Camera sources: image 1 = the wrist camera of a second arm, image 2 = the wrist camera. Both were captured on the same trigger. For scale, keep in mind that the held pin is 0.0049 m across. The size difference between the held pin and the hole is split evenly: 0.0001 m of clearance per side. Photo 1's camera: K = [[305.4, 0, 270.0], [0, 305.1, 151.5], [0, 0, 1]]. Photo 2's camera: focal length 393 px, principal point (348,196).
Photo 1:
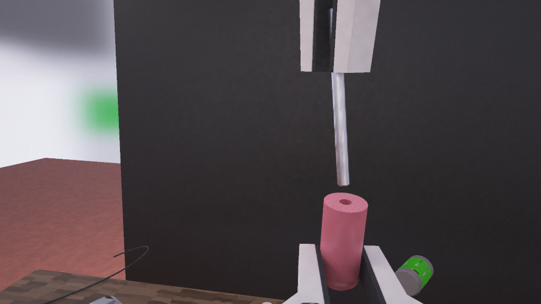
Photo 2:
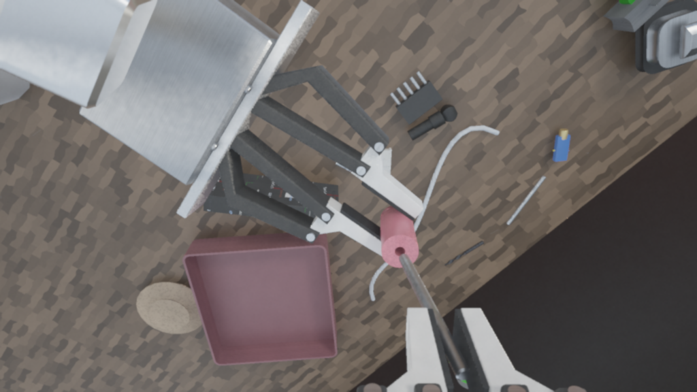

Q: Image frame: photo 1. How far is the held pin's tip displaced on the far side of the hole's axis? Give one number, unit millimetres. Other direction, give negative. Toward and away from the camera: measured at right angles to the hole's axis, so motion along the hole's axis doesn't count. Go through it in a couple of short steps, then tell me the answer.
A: Photo 1: tip at (343,185), hole at (345,201)
Photo 2: tip at (403,257), hole at (399,251)
Let g be the gap along the axis, d the offset away from photo 1's camera, and s the offset to the right in photo 1
s ≈ -1.5 mm
In photo 1 it looks 6.6 mm out along the axis: 0.9 g + 0.44 d = 6.6
In photo 2 it looks 1.3 mm across the axis (right is positive): 0.54 d - 0.84 s = 1.3
Solving: g = 7.3 mm, d = 0.1 mm
Answer: 0.1
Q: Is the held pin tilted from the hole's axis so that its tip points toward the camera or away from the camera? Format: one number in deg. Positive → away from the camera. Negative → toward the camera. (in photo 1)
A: -8
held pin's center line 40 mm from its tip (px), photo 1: (338,85)
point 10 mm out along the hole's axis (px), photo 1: (347,179)
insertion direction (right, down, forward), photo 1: [-0.02, 0.95, 0.31]
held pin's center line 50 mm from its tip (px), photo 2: (442,333)
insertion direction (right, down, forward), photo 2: [0.06, -0.36, 0.93]
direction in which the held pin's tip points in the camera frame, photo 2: [-0.14, -0.37, 0.92]
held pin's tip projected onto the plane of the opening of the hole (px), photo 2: (402,249)
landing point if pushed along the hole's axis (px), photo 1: (341,201)
